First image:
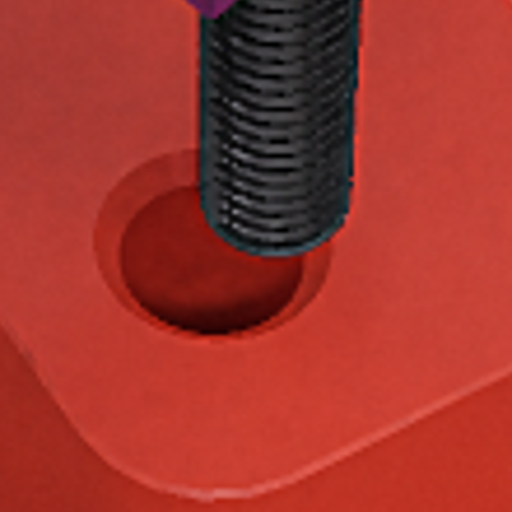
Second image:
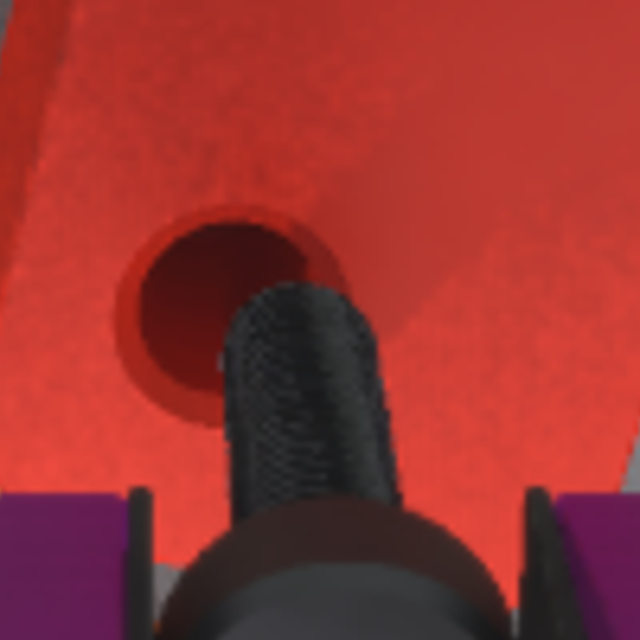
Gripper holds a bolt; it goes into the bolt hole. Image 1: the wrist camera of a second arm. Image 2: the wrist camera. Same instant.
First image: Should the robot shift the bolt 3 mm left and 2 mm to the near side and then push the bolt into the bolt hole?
Not yet. Swing the bolt's back end 3° right and 3° to the far side, pivoting on its leading end. Then make that move, and slide it straight in.
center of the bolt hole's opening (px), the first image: (212, 242)
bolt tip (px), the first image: (274, 197)
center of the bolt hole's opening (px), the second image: (232, 318)
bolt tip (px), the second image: (298, 351)
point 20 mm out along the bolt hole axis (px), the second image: (276, 471)
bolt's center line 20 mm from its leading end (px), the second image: (316, 511)
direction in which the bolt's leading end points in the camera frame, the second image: [0.00, -0.39, 0.92]
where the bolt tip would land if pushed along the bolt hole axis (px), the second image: (294, 337)
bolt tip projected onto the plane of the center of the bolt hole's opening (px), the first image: (271, 221)

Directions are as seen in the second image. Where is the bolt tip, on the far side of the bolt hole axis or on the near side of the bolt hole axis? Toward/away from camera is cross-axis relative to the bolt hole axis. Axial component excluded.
far side

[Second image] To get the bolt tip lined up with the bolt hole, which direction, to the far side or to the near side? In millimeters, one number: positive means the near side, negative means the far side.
2
